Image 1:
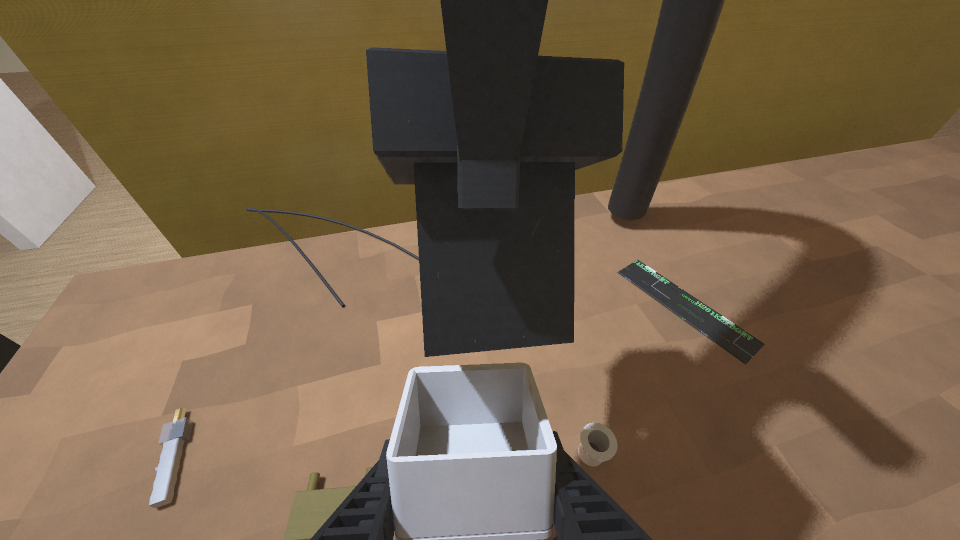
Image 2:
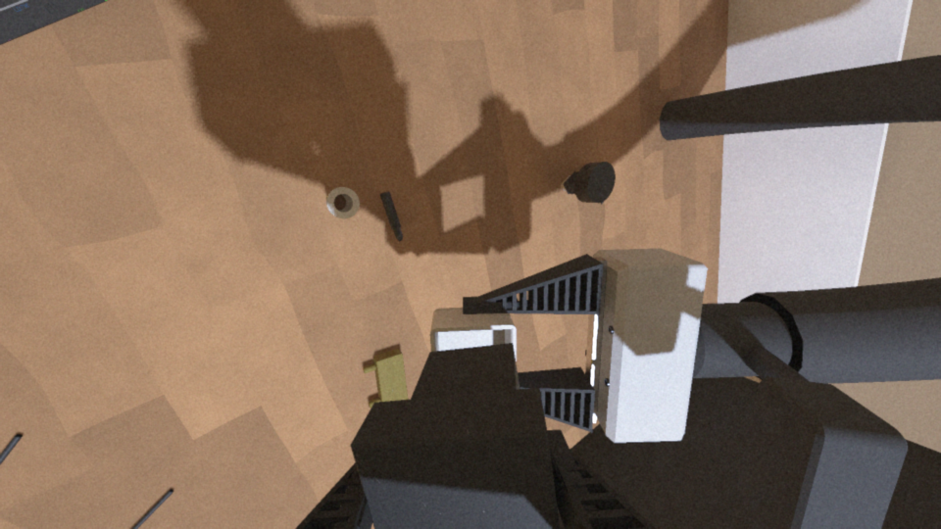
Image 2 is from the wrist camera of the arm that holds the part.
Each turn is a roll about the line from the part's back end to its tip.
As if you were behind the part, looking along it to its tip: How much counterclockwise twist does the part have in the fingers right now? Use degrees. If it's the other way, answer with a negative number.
8

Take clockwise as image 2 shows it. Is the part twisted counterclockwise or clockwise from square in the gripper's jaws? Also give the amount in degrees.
counterclockwise, 8 deg

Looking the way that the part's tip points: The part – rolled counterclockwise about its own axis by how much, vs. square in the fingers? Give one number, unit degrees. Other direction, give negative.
8
